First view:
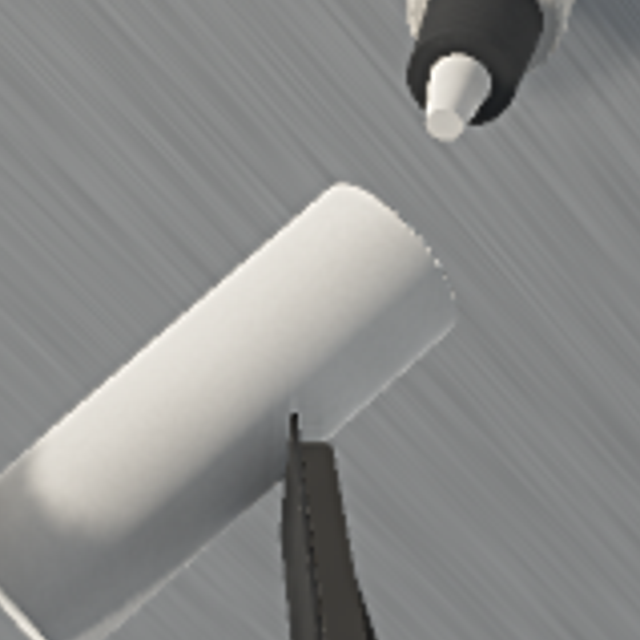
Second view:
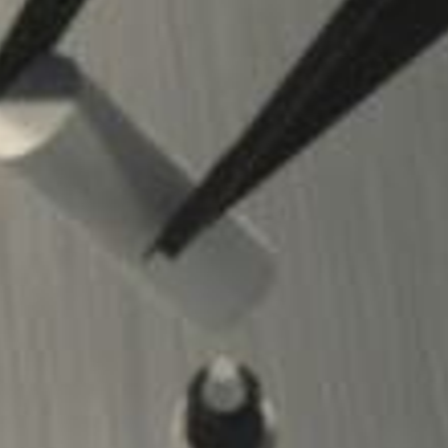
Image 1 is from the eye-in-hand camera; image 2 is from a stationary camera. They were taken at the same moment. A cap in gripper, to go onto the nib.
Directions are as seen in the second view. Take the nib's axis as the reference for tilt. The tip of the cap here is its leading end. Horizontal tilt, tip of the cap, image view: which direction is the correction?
Left
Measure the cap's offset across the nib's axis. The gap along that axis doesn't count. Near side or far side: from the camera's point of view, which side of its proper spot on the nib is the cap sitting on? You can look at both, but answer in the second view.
Far side
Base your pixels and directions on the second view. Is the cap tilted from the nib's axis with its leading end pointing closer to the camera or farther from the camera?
closer
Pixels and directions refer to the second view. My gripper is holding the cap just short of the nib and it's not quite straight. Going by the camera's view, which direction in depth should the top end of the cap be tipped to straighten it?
Toward the camera
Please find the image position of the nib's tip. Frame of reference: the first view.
[444, 124]
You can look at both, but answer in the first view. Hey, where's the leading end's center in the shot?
[392, 257]
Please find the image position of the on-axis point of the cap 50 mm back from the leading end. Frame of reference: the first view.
[27, 578]
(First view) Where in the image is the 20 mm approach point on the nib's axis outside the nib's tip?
[399, 242]
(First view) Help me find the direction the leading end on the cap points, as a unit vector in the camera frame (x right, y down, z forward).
[0.74, -0.65, 0.14]
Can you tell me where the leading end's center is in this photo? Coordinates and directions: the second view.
[228, 285]
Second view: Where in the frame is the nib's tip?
[223, 369]
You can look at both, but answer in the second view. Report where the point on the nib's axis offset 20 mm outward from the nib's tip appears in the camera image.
[222, 305]
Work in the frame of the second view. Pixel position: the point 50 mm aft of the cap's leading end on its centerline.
[42, 116]
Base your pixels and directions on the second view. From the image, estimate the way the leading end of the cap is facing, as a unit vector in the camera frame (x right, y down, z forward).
[0.53, 0.58, 0.62]
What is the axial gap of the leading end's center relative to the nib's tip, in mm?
24.2 mm
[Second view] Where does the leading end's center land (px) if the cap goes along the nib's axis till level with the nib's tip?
[230, 362]
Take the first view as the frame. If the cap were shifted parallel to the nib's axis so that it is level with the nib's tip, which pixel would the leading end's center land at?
[447, 112]
